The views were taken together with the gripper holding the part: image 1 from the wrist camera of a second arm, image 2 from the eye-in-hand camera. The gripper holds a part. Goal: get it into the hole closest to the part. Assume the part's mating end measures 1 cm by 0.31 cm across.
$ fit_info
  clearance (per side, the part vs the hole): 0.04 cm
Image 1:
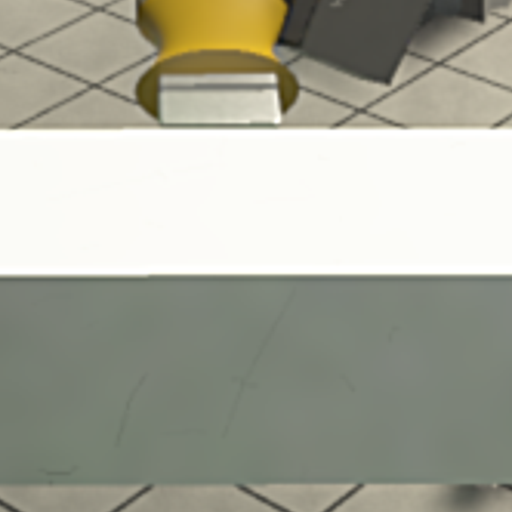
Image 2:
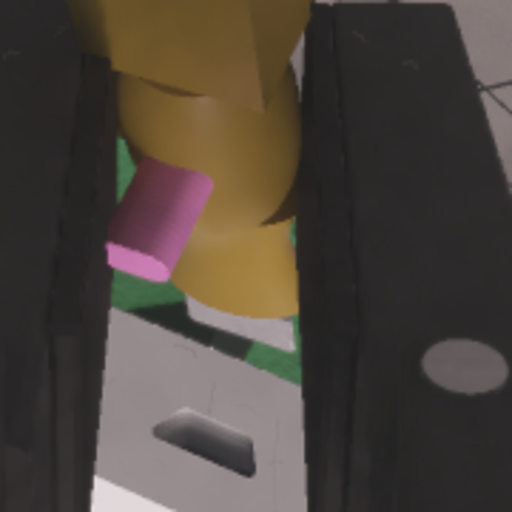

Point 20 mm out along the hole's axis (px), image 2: (204, 345)
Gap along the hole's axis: 20.1 mm
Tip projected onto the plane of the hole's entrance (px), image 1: (204, 266)
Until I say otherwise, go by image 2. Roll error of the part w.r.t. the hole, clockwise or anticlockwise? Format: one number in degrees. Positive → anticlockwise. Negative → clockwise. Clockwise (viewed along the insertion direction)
2
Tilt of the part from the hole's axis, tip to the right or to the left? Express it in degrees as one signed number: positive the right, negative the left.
5
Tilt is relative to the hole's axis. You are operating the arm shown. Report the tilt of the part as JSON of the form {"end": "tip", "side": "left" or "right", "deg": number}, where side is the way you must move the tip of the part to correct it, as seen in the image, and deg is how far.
{"end": "tip", "side": "left", "deg": 5}
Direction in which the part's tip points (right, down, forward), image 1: [0.10, 0.45, -0.89]
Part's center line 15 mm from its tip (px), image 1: (215, 59)
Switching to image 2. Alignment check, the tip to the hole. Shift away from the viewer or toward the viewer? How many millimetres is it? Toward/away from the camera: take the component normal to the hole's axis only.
2.1 mm toward
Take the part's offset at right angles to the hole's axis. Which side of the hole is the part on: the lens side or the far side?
the far side
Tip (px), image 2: (248, 321)
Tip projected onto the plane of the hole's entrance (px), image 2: (249, 417)
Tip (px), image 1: (220, 139)
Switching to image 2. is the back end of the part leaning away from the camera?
yes
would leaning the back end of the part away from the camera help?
no
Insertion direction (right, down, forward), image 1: [0.01, 0.45, -0.90]
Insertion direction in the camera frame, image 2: [0.02, 0.61, 0.79]
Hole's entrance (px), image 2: (209, 439)
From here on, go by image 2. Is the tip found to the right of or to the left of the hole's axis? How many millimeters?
3.9 mm right
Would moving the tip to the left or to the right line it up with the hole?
Left
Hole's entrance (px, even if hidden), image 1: (167, 224)
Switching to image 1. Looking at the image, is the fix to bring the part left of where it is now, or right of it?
The fix is to bring it left.
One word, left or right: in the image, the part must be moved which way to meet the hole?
left
